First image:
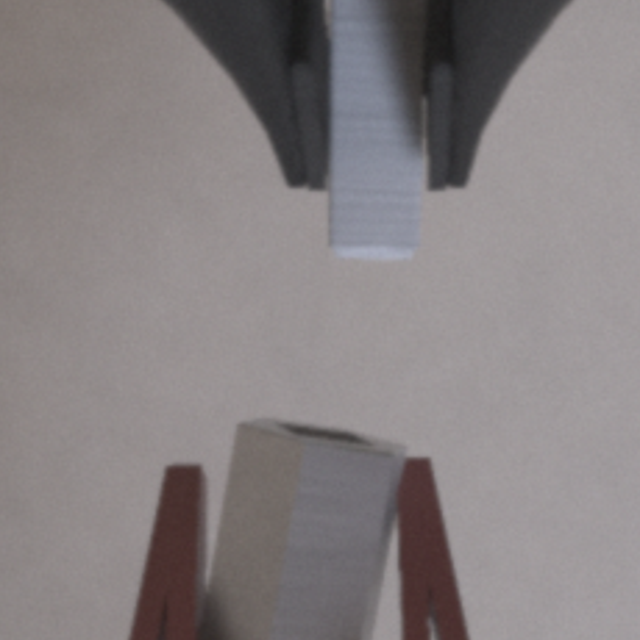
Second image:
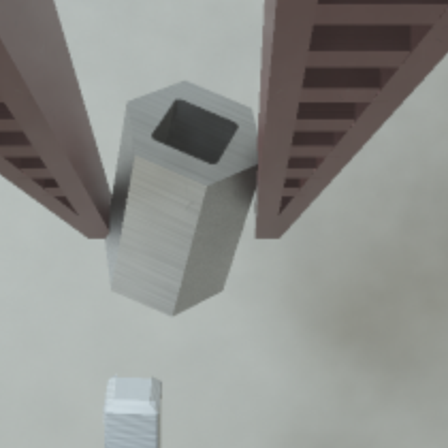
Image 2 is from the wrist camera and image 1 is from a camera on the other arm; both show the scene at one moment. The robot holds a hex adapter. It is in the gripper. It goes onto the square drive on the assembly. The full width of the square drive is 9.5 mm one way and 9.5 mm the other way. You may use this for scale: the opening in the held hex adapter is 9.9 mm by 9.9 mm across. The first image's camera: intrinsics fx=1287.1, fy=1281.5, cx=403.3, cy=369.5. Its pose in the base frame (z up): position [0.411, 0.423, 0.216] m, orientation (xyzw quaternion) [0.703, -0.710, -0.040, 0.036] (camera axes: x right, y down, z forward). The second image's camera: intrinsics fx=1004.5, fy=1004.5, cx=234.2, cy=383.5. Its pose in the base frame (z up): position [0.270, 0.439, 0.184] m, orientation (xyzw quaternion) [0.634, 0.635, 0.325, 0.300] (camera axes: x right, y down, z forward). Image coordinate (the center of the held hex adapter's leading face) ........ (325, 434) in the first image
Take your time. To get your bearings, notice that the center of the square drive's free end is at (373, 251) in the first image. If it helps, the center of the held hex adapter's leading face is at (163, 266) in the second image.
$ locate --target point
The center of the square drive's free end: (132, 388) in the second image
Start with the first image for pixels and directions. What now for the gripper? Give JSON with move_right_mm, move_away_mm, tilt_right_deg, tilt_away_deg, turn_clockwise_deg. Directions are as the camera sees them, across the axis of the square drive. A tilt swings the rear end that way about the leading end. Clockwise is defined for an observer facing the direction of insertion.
{"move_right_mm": 5.0, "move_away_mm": -3.7, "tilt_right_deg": 10, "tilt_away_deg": 17, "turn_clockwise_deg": -18}
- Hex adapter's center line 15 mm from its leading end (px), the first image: (301, 561)
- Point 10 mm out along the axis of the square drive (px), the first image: (371, 340)
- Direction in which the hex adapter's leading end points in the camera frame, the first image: [0.18, -0.98, -0.05]
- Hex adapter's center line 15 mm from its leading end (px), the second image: (178, 202)
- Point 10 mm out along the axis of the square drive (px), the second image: (132, 342)
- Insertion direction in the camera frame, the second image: [-0.05, 0.78, 0.63]
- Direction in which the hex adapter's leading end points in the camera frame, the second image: [-0.21, 0.55, 0.81]
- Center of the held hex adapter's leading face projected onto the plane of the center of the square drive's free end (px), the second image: (162, 376)
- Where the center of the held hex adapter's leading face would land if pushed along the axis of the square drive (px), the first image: (326, 241)
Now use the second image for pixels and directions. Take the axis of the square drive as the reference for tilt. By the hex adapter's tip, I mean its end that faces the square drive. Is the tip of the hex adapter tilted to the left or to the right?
The tip is tilted to the left.
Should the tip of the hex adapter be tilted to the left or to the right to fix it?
The tip should be tilted to the right.
